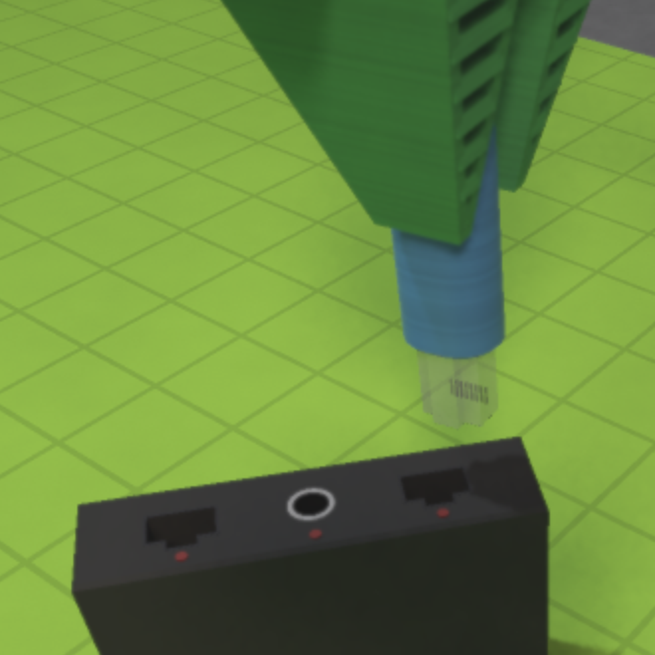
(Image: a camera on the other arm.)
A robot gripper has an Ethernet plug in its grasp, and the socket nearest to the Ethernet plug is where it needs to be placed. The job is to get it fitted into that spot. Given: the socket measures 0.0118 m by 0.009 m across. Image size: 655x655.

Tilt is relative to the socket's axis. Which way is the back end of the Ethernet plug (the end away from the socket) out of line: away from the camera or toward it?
Away from the camera

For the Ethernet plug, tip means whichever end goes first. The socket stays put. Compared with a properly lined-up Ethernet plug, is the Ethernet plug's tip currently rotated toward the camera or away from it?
The tip is rotated 4° toward the camera.

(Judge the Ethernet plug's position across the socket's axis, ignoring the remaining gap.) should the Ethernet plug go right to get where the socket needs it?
no

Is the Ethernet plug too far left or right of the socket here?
right

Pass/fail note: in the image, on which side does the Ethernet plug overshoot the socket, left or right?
Right

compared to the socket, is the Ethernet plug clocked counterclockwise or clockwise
clockwise

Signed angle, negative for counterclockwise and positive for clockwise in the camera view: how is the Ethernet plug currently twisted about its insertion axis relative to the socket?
39°

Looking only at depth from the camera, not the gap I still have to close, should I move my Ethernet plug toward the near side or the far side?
Toward the near side.

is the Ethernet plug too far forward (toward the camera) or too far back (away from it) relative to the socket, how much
too far back, 3 mm
